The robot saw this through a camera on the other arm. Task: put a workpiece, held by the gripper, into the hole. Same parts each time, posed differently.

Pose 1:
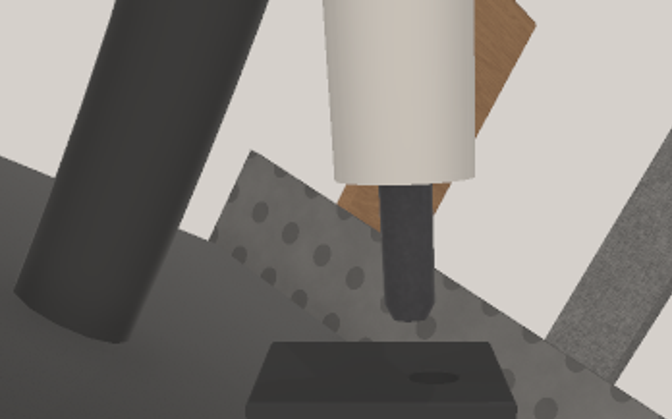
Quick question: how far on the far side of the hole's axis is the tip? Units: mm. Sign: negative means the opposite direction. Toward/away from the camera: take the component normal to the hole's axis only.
-2
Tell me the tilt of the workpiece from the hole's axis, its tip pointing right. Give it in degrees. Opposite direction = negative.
2
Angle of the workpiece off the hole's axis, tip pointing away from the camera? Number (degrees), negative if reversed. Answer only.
1
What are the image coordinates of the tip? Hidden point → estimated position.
(410, 318)
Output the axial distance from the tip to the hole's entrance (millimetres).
6

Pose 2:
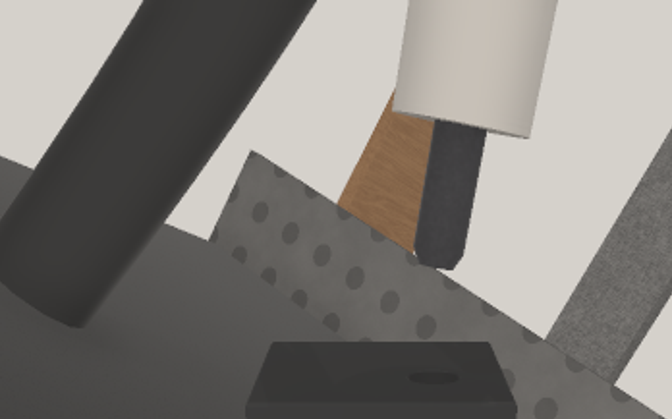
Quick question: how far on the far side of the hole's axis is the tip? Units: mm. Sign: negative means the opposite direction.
0
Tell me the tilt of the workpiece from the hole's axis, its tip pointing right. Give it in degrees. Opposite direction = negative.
-10
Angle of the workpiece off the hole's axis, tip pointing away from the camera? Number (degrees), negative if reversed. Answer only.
-4
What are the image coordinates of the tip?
(435, 266)
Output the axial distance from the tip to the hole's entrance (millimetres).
10

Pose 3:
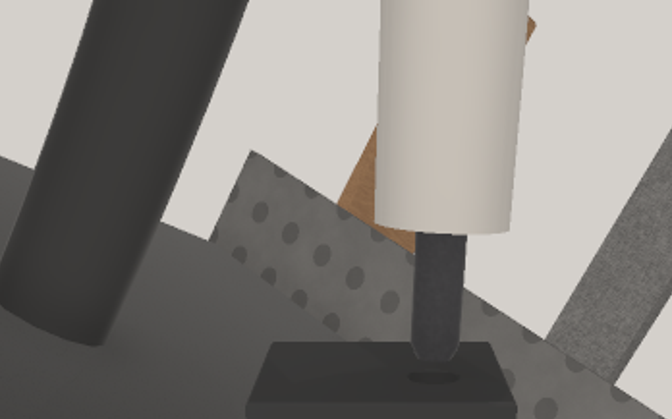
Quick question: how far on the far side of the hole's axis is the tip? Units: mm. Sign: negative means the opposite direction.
0
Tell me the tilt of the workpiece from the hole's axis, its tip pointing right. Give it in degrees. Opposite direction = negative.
-3
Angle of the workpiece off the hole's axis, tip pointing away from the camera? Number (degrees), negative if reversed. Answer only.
-1
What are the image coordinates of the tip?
(434, 357)
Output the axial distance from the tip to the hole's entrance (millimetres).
2
